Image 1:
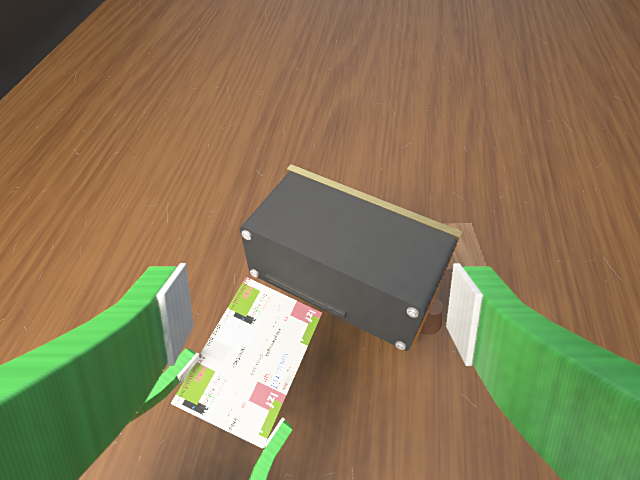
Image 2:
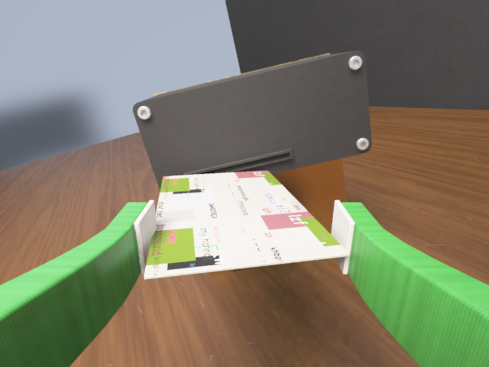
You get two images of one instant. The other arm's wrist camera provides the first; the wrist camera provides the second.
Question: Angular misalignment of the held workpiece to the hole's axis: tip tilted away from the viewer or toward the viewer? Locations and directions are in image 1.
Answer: away
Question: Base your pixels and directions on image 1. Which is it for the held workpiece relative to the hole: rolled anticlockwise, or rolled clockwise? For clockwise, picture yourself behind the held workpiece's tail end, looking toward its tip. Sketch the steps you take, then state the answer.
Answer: Across its tip, its midline runs from [248, 278] to [320, 311]
Matched to the hole, that would run from [248, 282] to [321, 307]
So it's rolled about 13° clockwise
Answer: clockwise
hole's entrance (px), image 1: [303, 297]
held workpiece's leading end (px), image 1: [283, 294]
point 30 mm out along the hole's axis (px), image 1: [278, 334]
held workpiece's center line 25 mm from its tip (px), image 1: [267, 327]
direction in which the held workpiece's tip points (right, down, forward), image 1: [0.36, -0.73, 0.58]
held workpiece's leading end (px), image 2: [217, 174]
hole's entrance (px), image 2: [238, 166]
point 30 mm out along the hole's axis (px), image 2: [241, 186]
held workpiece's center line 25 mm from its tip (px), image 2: [223, 189]
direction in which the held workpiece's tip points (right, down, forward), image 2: [-0.19, -0.30, 0.93]
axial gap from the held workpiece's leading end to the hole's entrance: 4.8 mm
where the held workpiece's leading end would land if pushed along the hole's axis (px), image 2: [217, 171]
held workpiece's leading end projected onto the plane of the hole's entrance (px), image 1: [287, 289]
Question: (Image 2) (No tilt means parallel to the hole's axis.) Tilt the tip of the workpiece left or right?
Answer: Right
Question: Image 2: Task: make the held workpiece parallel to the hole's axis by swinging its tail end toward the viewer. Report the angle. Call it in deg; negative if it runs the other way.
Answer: -2
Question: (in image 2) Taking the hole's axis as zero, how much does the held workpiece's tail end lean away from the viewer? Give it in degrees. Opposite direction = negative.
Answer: -2
